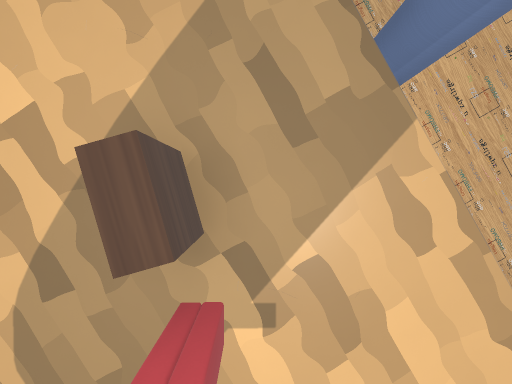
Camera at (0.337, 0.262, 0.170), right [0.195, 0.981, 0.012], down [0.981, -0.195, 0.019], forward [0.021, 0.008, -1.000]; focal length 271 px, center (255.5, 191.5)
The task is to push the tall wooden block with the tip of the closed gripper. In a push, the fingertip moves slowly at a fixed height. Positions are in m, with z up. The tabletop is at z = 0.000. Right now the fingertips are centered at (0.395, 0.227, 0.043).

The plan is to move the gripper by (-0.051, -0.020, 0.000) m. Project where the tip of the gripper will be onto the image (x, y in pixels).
(137, 224)

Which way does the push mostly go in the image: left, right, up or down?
up

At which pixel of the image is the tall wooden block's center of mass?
(154, 200)

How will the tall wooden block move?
It slides, and turns clockwise by about 20° (seen from above).

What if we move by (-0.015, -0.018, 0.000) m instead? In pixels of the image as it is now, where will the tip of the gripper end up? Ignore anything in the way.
(157, 299)
